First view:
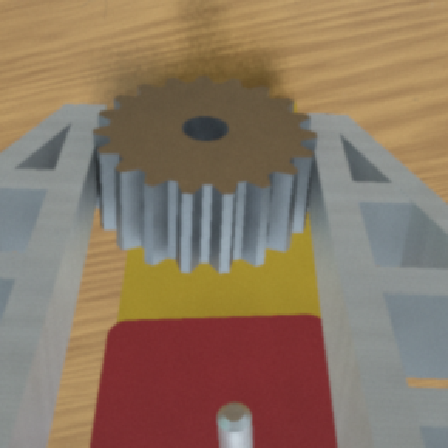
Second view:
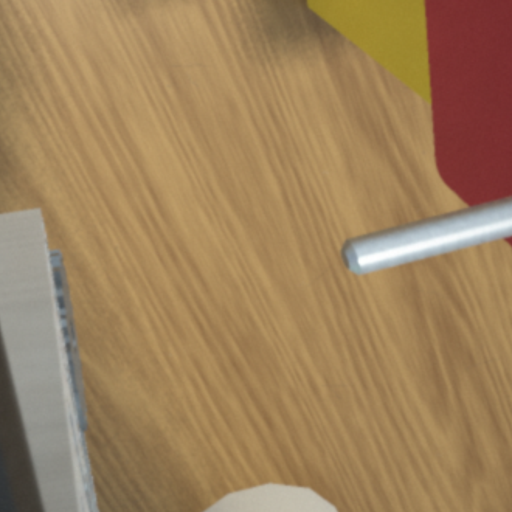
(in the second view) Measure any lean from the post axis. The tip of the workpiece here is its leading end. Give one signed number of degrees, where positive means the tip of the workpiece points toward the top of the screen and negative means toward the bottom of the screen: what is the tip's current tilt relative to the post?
-6

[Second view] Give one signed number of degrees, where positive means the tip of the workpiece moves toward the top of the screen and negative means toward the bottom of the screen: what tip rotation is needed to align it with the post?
6

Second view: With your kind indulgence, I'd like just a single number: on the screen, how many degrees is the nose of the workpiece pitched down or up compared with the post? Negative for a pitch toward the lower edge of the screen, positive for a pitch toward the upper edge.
-6°

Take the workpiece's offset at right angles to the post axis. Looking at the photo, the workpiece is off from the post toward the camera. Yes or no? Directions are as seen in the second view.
No

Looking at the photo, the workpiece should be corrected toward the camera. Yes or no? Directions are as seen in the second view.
Yes

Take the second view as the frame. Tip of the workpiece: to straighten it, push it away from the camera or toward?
Toward

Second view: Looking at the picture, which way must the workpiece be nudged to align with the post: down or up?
Up

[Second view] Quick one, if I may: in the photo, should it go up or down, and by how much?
Up, 1.1 mm
